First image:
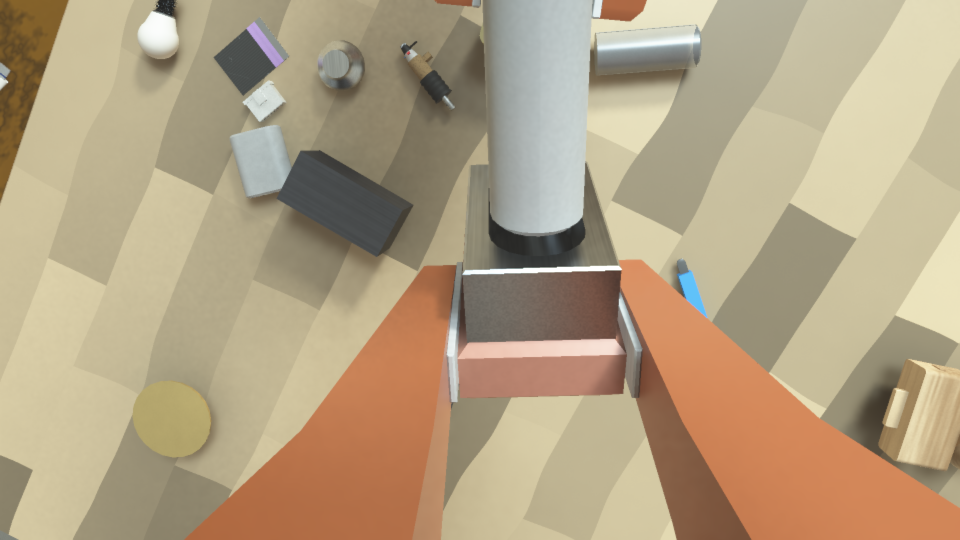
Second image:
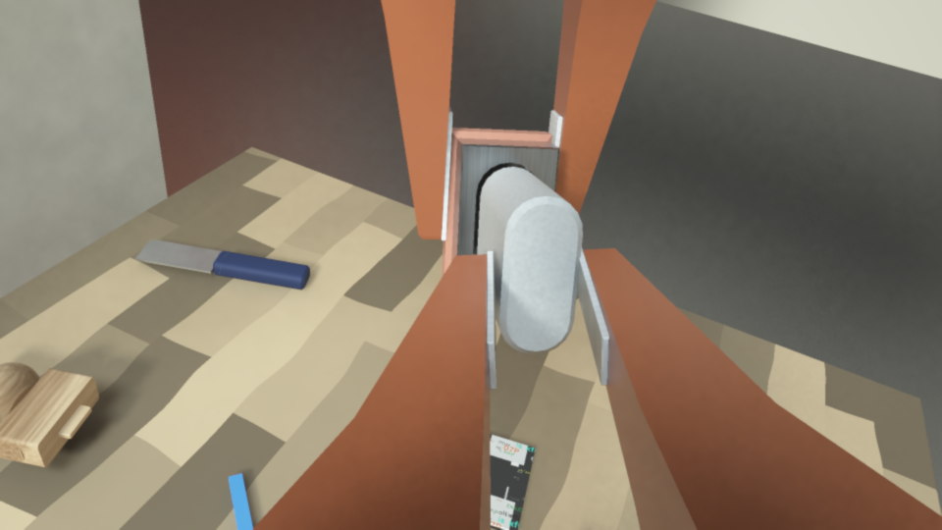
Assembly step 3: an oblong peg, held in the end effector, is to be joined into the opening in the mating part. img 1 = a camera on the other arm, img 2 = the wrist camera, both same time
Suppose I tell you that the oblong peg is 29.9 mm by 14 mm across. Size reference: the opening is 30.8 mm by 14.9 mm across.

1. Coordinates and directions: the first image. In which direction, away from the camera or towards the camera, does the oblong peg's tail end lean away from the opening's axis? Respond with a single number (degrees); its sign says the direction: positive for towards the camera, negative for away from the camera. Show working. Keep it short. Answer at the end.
If it were straight, the oblong peg would be seen about 64° from end-on
It's seen about 64° from end-on
Its tail end leans 64 - 64 = 0°
Answer: 0
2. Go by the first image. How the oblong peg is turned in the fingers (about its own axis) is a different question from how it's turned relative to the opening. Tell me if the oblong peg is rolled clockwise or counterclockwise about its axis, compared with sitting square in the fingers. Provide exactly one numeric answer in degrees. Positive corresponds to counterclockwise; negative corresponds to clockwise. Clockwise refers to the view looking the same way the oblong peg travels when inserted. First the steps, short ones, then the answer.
Across its leading end, its midline runs from (497, 195) to (569, 193)
Square in the fingers, that would run from (497, 197) to (569, 191)
So it's rolled about 6° clockwise
Answer: -6
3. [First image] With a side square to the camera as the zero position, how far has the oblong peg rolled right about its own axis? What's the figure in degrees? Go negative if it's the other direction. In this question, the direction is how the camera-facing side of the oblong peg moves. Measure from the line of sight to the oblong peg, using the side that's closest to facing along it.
3
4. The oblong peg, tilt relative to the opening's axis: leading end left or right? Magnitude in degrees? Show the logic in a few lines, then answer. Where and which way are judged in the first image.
Leading end at (533, 194)
20 mm back along its center line: (533, 70)
If it were straight, that would be at (533, 70)
The difference has a component of 0.0 px right
At about 6.86 px/mm, that's 0.0 / 6.86 = 0.0 mm
Its tail end leans asin(0.0 / 20) = 0° that way
Answer: 0 deg
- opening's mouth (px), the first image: (533, 208)
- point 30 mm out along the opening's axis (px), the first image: (534, 16)
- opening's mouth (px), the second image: (506, 228)
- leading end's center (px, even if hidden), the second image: (508, 231)
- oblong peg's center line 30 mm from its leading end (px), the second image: (535, 270)
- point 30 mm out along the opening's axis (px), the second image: (532, 266)
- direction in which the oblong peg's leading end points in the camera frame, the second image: [-0.12, -0.29, 0.95]
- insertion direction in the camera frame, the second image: [-0.12, -0.29, 0.95]
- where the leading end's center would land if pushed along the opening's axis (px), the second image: (506, 228)
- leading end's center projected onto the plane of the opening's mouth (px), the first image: (533, 208)
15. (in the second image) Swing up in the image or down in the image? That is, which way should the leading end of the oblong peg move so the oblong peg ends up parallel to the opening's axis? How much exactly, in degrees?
0 deg
